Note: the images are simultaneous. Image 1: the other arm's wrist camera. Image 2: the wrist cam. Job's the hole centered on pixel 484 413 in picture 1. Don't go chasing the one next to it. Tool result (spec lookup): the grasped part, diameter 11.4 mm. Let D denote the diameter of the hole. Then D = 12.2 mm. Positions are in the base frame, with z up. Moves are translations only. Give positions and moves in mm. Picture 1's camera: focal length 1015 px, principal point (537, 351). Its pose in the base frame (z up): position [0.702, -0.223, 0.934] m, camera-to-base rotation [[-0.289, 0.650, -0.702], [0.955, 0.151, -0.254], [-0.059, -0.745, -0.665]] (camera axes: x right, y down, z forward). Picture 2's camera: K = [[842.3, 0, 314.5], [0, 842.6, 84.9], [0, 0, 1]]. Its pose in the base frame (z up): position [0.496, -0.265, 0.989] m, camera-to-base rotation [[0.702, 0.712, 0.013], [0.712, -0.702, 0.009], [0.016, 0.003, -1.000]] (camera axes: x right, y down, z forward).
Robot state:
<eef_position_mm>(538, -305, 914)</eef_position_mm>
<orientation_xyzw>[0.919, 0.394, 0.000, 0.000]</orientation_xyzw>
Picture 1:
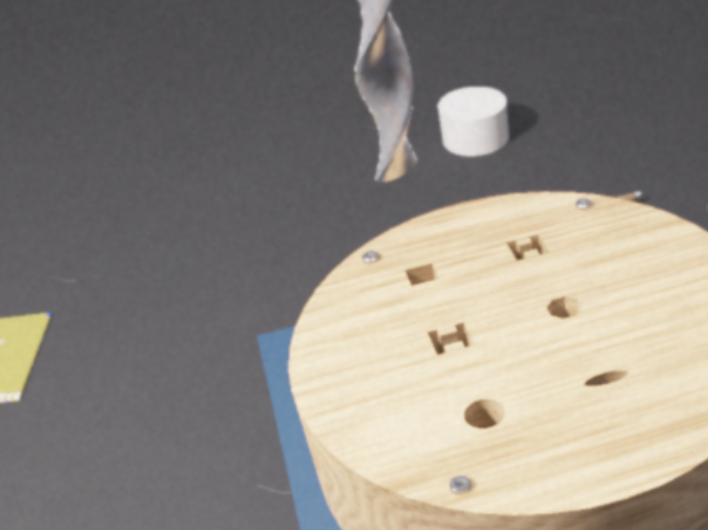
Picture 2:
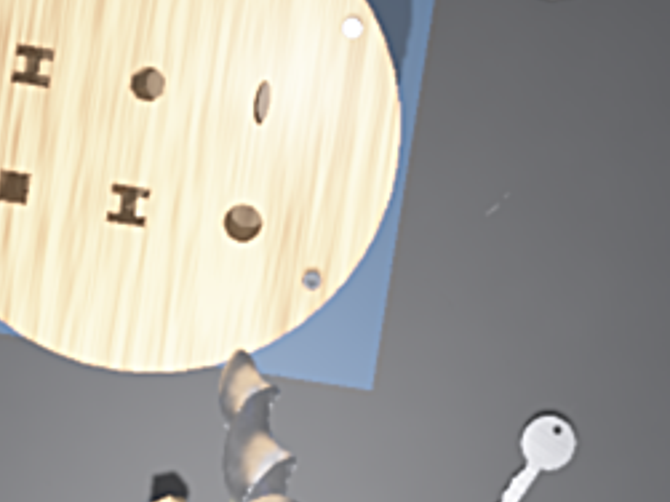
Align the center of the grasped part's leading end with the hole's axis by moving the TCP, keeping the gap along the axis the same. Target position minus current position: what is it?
(-16, 6, 0)
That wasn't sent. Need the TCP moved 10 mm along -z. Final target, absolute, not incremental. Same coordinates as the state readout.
(538, -305, 904)
